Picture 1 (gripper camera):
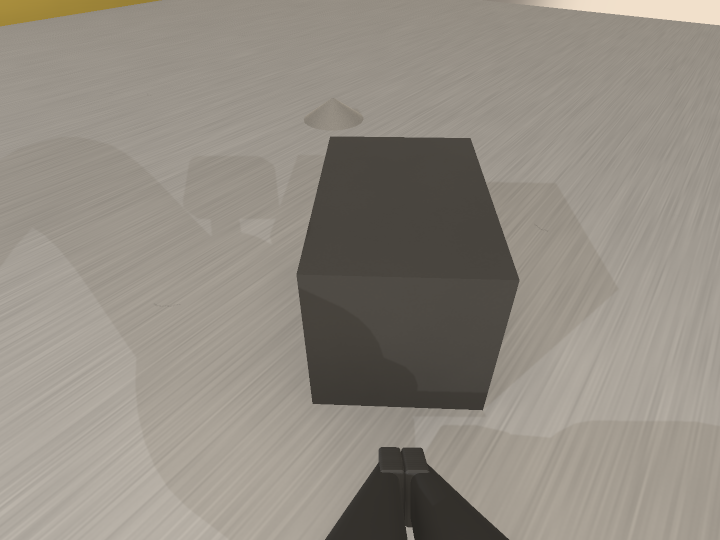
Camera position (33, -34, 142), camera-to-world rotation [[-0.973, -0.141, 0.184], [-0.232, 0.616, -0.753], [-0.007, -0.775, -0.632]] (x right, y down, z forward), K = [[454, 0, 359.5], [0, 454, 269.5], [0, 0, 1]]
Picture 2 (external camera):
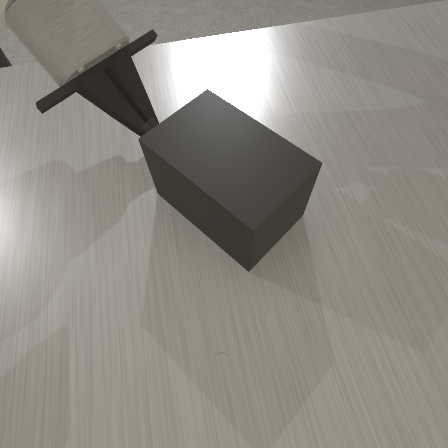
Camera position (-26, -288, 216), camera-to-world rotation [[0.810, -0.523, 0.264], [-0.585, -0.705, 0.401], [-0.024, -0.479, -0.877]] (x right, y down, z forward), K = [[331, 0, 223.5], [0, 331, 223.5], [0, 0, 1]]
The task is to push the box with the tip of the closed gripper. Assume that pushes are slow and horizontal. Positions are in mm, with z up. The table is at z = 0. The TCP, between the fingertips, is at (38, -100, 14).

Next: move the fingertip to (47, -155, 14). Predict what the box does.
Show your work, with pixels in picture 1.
The push goes from (400, 472) to (399, 330).
In picture 1, it goes mostly up.
The center of mass is at (398, 259). Projected to the push's height, it's at (396, 290).
The push's line passes through the center of mass.
Pushing up, through the center of mass, slides it with almost no turn.
Answer: It slides along with almost no turn.
